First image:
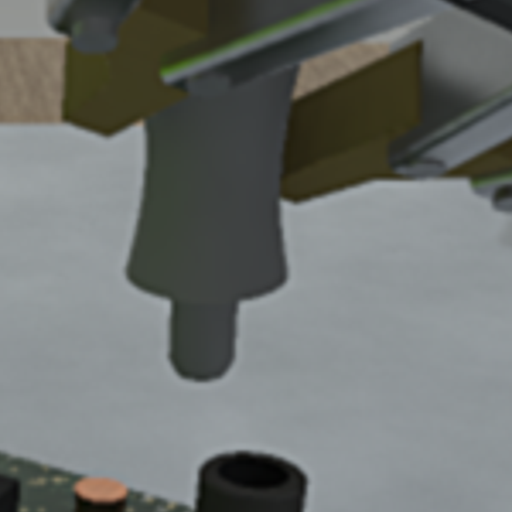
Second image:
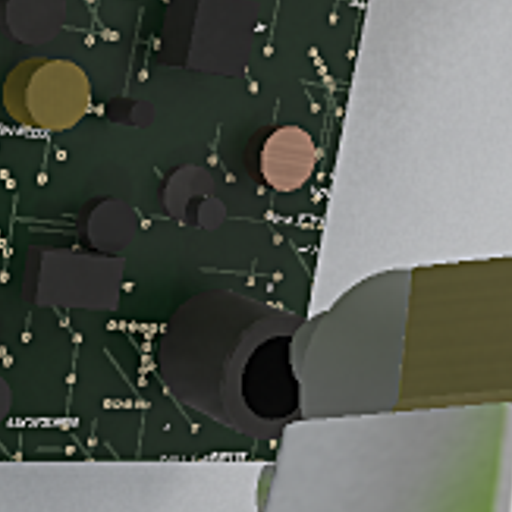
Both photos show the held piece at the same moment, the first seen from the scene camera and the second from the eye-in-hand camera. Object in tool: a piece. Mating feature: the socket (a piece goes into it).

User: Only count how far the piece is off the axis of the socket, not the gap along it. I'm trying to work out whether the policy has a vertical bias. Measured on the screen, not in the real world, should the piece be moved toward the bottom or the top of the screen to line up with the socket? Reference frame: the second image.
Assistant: Bottom
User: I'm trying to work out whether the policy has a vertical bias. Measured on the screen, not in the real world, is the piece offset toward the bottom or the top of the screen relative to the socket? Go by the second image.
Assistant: Top
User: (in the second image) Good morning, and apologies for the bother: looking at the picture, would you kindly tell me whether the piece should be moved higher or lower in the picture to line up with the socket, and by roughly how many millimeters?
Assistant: Lower, by 4 mm
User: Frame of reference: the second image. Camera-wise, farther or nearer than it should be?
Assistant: Nearer
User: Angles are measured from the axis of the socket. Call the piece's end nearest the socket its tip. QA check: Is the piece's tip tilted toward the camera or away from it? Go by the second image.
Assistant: The tip is tilted 4° away from the camera.
